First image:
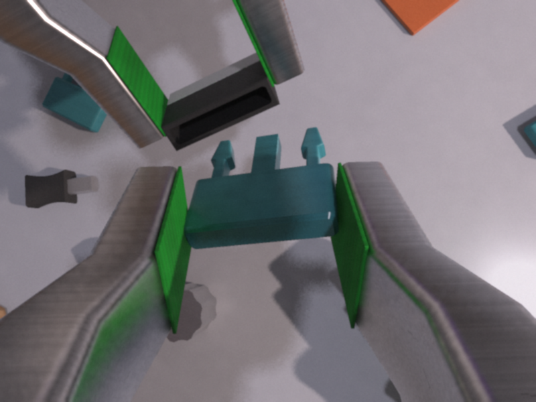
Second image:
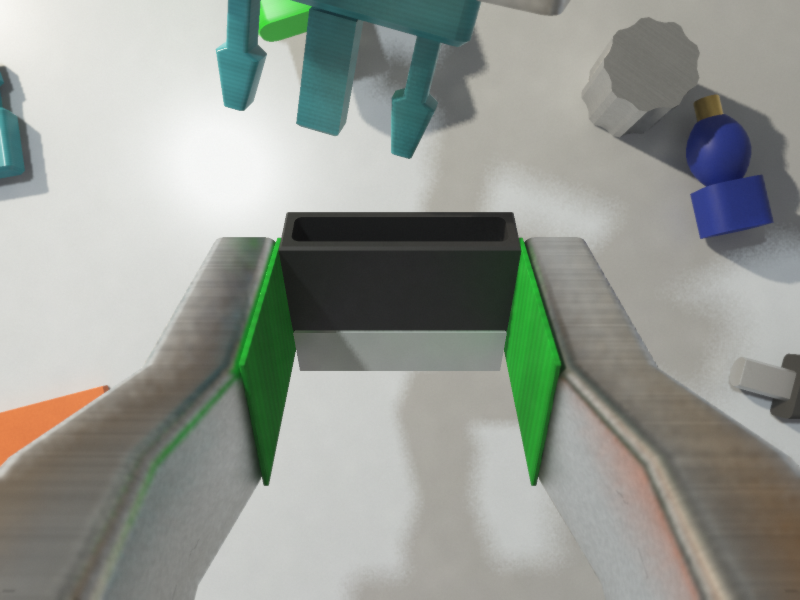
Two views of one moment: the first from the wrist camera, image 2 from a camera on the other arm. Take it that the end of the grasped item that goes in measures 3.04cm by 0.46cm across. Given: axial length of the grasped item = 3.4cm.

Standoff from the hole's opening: 12 mm
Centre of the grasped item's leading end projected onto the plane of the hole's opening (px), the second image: (328, 197)
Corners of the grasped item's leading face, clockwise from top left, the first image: (219, 141), (317, 126), (319, 140), (224, 154)
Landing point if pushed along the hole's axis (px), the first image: (265, 122)
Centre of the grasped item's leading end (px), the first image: (269, 141)
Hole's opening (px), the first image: (220, 116)
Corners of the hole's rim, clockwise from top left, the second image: (295, 216), (504, 216), (509, 241), (290, 241)
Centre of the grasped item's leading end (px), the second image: (321, 126)
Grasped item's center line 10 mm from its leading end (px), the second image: (331, 56)

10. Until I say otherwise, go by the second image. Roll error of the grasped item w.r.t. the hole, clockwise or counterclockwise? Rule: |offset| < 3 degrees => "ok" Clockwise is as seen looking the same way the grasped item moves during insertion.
Clockwise
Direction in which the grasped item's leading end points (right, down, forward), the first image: [0.07, -0.70, 0.71]
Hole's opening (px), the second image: (399, 228)
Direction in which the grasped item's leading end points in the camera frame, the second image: [-0.21, 0.75, 0.63]
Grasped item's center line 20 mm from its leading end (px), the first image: (263, 190)

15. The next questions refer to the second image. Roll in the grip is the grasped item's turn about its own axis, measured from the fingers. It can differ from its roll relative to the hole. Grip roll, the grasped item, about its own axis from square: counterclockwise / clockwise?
Counterclockwise

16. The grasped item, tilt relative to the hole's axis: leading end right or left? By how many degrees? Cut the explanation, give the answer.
Left, 12 degrees

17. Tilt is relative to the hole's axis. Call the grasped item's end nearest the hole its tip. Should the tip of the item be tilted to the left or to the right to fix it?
The tip should be tilted to the right.
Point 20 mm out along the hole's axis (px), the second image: (399, 103)

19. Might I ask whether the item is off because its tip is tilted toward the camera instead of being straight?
Yes

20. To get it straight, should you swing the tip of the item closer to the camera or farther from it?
farther

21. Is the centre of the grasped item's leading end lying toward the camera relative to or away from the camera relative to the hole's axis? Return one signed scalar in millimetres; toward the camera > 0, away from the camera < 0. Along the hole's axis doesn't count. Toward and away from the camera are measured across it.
-8
